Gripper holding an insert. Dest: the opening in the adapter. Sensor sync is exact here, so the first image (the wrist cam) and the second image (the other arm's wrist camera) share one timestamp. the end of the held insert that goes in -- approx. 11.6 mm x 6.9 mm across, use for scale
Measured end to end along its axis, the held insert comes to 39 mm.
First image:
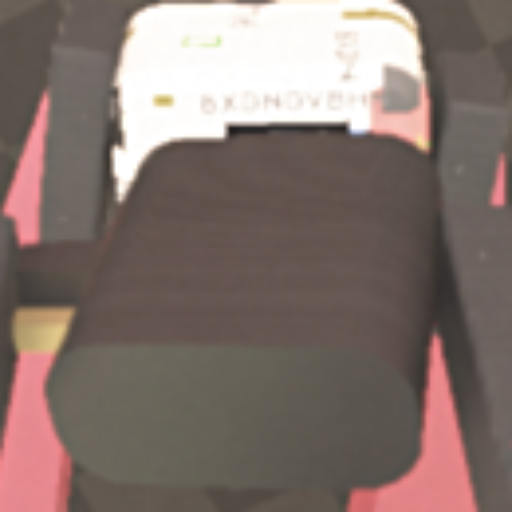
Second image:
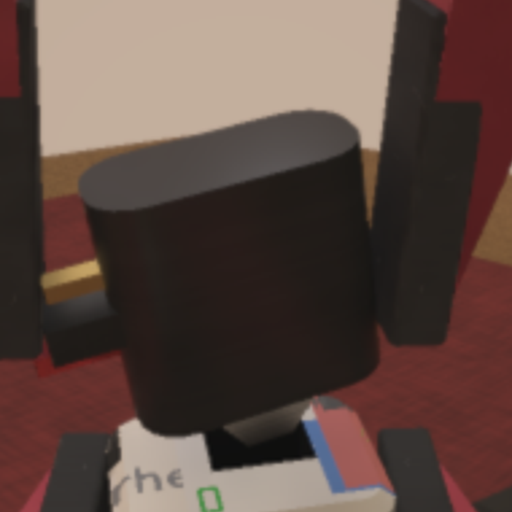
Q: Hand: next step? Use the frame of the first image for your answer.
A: Swing the insert's rear end 8 degrees right, pivoting on its tip. Twist it 6 degrees clockwise, as seen from its rear end. Move the insert 1 mm left and 2 mm to the far side. Then slide it straight in.
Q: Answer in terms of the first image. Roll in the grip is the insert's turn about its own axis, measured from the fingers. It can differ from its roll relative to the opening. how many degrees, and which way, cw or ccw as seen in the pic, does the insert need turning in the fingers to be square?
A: 9° cw
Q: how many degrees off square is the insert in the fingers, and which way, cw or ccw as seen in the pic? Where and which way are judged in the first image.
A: 9° ccw
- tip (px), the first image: (300, 145)
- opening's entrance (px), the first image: (288, 155)
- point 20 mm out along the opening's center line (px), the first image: (285, 276)
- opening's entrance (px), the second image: (258, 443)
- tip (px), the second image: (266, 430)
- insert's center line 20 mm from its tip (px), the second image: (243, 300)
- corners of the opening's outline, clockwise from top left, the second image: (201, 428), (300, 416), (317, 458), (211, 472)
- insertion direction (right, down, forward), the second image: [0.00, 0.90, 0.43]
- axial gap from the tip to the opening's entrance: 1 mm
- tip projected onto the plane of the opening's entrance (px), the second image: (266, 434)
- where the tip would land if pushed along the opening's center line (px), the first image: (300, 142)
